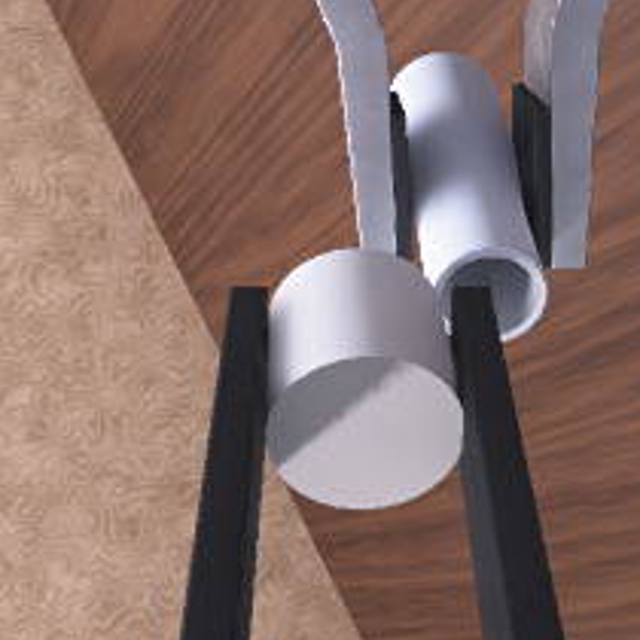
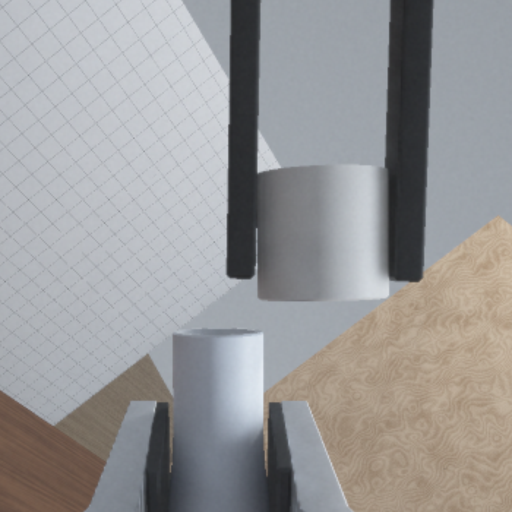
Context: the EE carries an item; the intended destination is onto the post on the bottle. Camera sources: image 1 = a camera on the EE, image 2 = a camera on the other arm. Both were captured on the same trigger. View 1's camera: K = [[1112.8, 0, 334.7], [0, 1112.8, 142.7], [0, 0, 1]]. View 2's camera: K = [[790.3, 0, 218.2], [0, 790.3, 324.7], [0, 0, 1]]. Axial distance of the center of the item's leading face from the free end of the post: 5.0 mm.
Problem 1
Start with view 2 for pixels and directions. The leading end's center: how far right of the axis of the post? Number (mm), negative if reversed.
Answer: 15.7

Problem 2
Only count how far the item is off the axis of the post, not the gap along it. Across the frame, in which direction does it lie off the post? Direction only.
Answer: right

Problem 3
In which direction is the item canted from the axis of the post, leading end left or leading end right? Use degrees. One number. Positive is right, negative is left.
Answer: 1
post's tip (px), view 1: (489, 297)
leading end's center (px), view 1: (355, 319)
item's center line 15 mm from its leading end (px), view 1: (363, 411)
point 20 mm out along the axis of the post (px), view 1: (517, 415)
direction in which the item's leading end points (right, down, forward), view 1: [-0.04, -0.47, 0.88]
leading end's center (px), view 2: (322, 298)
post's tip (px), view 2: (218, 331)
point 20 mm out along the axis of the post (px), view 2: (217, 198)
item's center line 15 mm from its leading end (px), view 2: (321, 197)
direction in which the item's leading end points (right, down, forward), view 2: [0.02, 1.00, 0.07]
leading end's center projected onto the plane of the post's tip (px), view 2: (322, 332)
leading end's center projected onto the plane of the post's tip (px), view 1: (353, 293)

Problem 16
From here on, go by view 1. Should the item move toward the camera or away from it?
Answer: away
